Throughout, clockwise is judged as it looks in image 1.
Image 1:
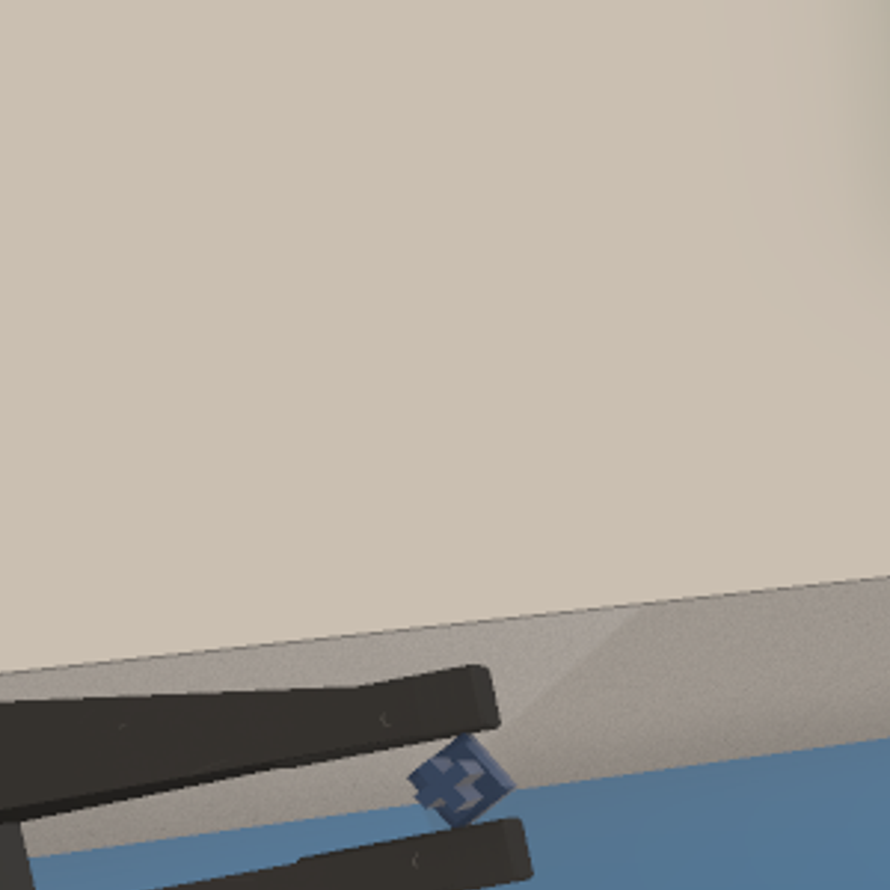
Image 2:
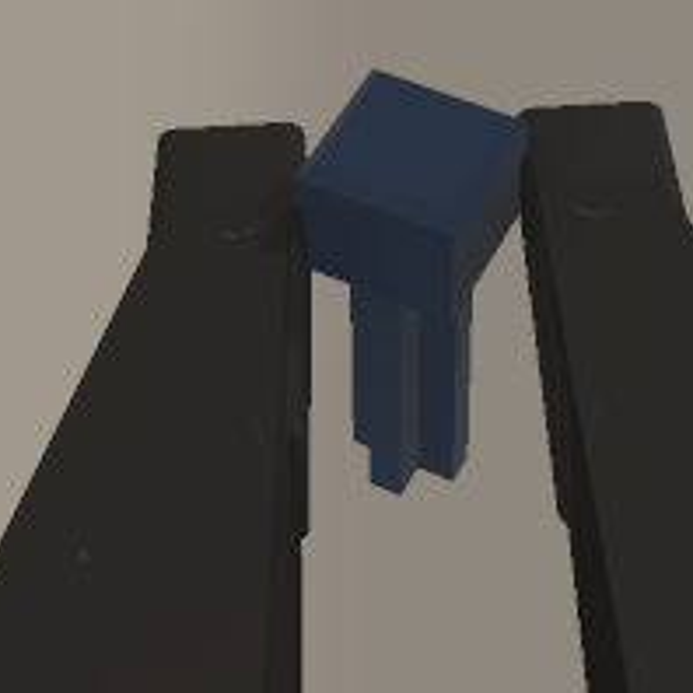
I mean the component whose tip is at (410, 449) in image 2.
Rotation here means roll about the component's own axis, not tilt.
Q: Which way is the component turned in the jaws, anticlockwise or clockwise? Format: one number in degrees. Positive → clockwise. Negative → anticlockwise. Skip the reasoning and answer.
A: -29
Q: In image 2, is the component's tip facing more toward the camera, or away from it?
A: away
